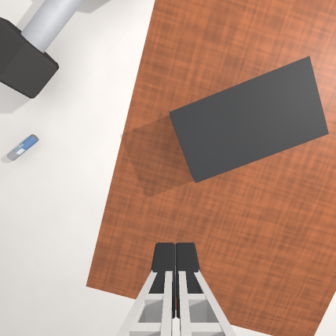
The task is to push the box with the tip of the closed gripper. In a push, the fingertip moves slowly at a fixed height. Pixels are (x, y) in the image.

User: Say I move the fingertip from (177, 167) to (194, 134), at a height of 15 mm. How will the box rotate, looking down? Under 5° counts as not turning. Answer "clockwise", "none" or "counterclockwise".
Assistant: clockwise
